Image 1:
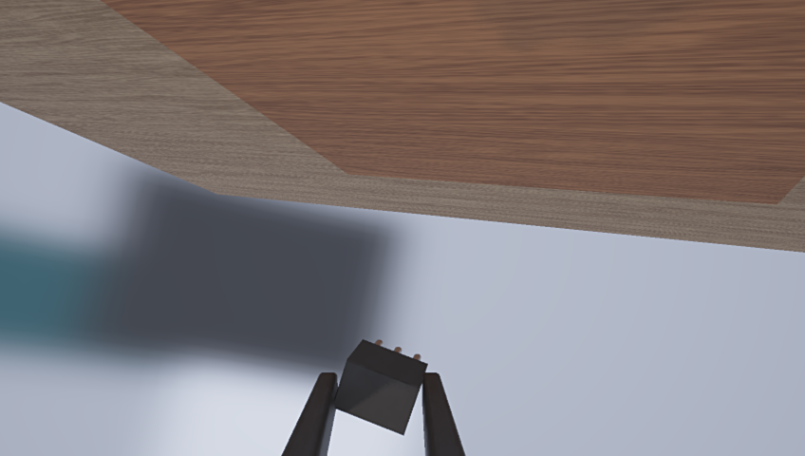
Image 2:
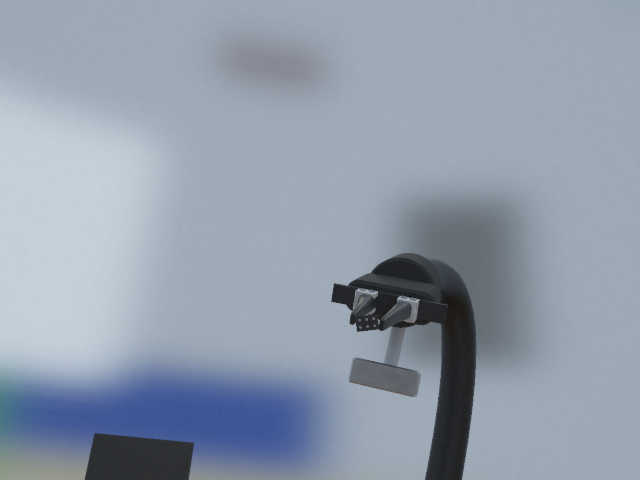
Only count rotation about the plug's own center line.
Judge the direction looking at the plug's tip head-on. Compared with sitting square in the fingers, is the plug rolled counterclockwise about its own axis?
yes

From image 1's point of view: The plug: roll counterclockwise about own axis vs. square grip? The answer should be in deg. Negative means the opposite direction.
-18

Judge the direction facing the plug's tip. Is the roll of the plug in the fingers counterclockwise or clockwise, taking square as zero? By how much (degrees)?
counterclockwise, 18°
